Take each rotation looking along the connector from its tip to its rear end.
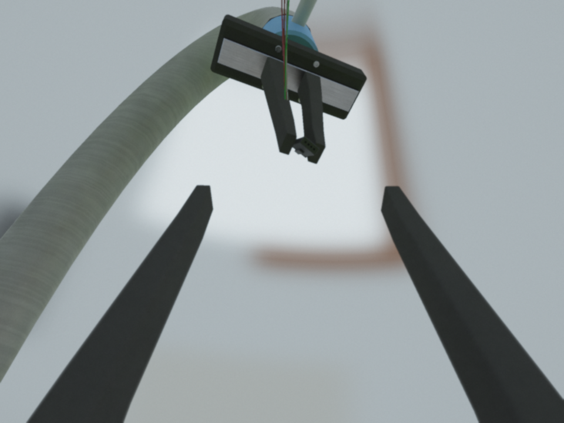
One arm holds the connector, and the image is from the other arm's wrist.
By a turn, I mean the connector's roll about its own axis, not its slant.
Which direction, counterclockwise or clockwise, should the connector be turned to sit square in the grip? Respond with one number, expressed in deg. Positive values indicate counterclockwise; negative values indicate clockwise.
21
